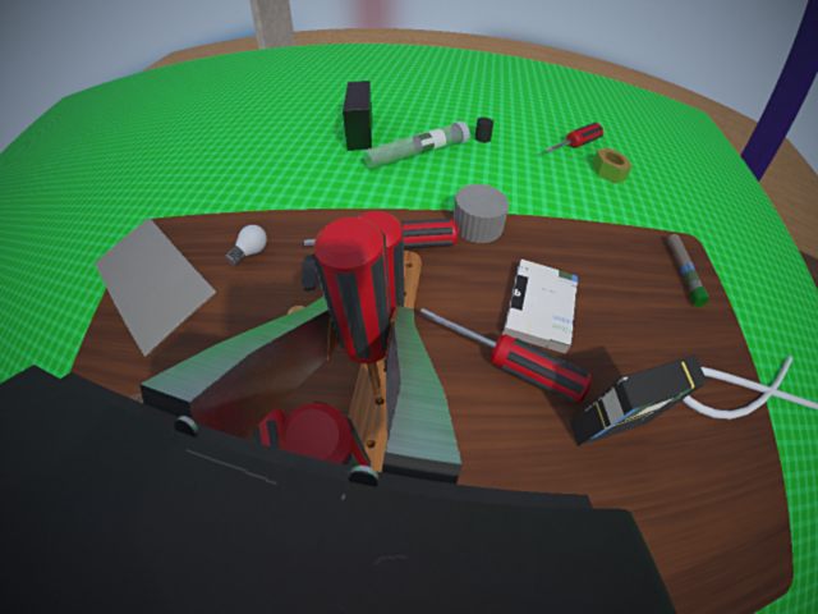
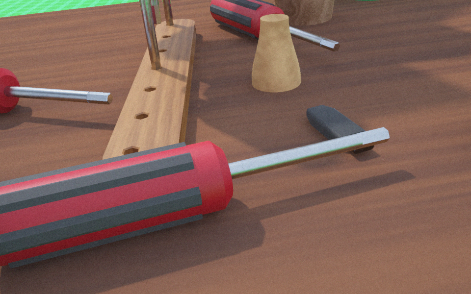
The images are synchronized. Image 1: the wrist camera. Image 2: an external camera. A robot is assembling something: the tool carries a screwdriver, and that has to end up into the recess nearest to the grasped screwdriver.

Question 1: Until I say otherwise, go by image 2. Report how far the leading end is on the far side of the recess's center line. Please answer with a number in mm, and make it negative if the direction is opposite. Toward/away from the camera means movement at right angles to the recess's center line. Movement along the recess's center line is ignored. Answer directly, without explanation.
0.0
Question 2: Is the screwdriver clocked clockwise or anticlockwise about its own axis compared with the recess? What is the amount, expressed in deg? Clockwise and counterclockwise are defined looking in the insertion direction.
Unclear from this view: probably between 7.0° clockwise and 32.0° anticlockwise. I'd look again from closer, or from another side.
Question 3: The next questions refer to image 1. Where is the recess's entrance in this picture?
(379, 400)
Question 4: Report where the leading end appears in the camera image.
(377, 391)
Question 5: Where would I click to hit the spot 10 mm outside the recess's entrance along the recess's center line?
(378, 394)
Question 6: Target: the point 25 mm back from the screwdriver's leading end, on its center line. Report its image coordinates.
(373, 373)
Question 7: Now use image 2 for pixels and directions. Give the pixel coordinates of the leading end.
(157, 23)
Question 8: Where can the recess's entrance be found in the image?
(162, 50)
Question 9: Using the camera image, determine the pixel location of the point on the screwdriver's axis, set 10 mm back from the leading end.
(154, 4)
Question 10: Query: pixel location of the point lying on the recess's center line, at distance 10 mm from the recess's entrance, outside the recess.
(159, 32)
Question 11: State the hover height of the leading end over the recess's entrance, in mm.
15.1
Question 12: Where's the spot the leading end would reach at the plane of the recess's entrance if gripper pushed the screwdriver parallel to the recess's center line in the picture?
(162, 50)
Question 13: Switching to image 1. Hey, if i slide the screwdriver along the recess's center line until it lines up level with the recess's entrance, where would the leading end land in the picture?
(379, 400)
